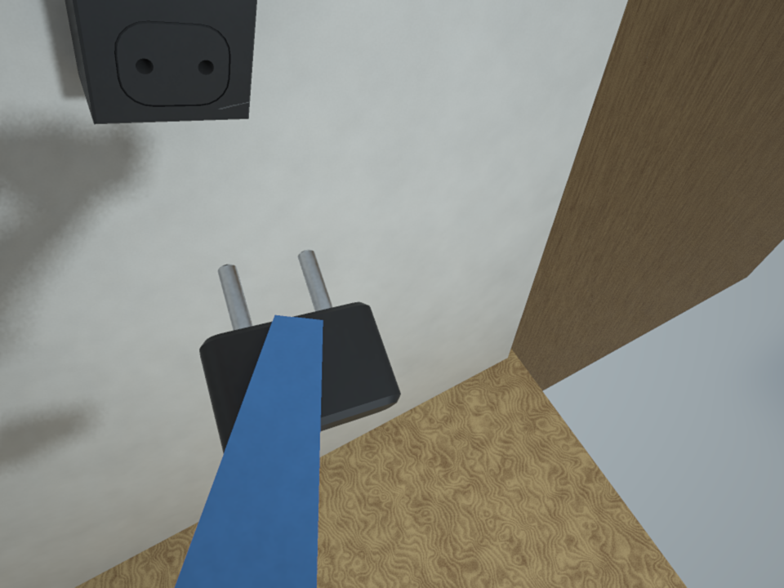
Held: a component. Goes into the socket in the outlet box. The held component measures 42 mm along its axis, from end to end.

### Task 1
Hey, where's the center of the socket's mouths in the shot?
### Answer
[176, 67]
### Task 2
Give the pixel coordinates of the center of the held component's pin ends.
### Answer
[267, 259]
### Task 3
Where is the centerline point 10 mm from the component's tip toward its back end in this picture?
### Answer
[278, 297]
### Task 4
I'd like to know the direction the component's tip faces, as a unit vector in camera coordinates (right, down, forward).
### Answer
[-0.33, -0.90, 0.29]
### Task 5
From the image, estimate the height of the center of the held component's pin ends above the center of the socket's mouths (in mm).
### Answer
89
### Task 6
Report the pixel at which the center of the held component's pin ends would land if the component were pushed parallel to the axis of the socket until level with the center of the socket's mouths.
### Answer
[172, 67]
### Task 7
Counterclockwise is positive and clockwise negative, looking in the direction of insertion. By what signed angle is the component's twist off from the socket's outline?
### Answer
+6°
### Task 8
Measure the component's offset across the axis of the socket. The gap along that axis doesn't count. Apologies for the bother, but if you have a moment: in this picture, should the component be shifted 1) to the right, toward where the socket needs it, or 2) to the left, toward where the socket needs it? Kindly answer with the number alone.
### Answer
1
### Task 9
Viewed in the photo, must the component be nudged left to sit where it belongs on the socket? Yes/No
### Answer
No
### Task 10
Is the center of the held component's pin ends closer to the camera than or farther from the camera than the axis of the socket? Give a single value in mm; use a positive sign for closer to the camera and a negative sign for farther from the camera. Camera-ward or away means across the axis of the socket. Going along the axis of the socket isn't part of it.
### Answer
0
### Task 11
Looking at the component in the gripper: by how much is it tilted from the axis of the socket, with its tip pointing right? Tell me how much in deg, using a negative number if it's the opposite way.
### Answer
9
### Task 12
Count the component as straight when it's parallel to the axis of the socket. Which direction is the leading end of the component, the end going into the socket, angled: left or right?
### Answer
right
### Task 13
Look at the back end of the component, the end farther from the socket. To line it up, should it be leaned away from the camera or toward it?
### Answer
Toward it
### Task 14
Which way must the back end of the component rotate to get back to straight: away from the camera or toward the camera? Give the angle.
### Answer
Toward the camera, 15°
